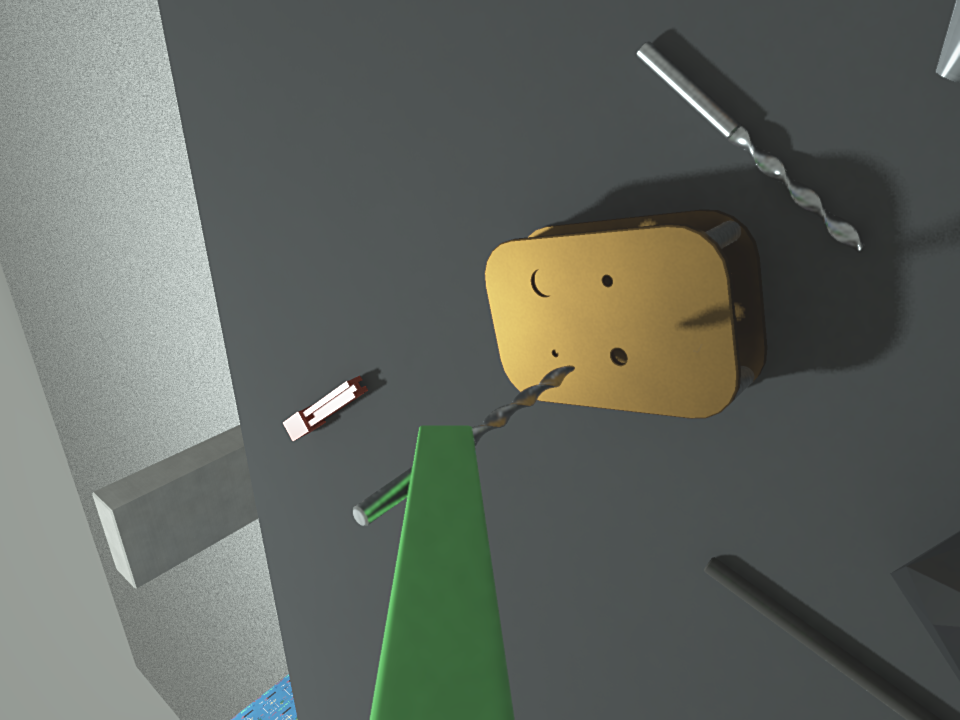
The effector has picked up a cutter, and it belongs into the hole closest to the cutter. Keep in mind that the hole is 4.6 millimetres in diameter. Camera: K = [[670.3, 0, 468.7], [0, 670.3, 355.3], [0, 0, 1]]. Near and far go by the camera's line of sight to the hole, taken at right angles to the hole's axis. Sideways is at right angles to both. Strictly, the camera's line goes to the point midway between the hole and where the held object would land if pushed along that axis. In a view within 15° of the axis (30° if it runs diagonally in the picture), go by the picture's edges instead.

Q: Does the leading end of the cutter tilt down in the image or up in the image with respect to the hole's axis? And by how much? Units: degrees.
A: 2 deg up
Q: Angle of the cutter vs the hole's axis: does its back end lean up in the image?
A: No
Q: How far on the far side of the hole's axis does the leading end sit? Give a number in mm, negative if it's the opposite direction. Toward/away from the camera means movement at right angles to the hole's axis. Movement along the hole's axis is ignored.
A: +3.0
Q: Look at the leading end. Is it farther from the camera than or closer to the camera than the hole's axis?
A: Farther
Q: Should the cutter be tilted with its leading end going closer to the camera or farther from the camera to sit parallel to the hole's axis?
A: Farther
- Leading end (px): [568, 369]
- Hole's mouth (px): [618, 356]
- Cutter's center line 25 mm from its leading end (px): [503, 415]
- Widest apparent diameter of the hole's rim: 18 px
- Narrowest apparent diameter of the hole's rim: 15 px
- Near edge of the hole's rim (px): [625, 352]
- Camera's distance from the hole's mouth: 17.4 cm
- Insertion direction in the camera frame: [0.66, -0.34, 0.67]
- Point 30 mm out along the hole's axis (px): [550, 402]
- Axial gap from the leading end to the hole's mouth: 15.2 mm
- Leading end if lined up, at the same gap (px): [586, 378]
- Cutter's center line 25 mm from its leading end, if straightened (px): [504, 409]
